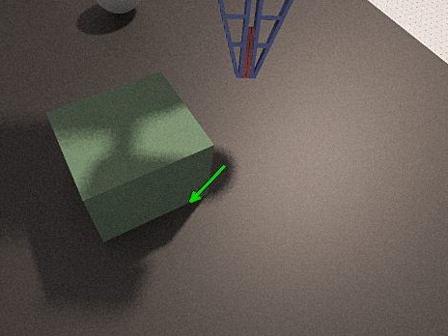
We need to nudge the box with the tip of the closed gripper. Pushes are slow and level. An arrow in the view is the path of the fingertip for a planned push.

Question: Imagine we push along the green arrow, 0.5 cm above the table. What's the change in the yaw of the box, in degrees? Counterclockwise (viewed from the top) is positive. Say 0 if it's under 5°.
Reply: -8
